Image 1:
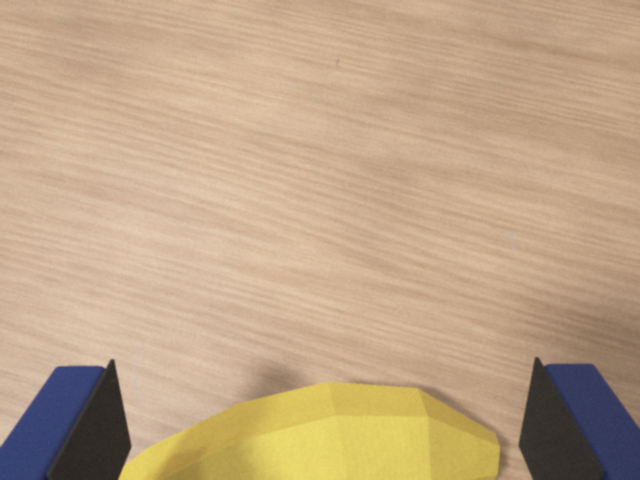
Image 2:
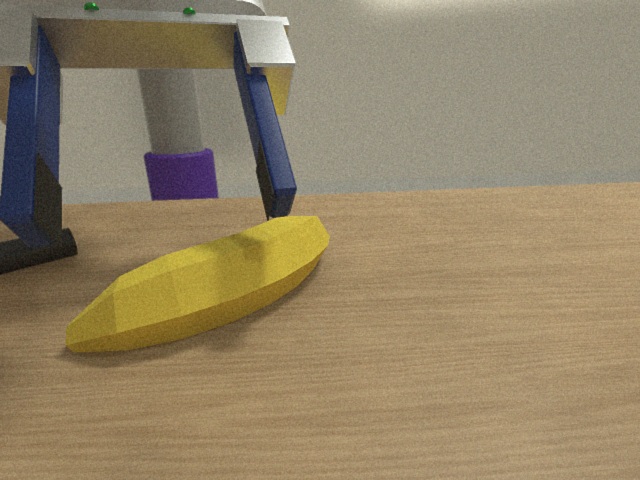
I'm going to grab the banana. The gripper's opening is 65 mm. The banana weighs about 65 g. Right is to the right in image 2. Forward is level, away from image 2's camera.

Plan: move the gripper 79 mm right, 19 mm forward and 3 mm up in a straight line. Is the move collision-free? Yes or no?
Yes
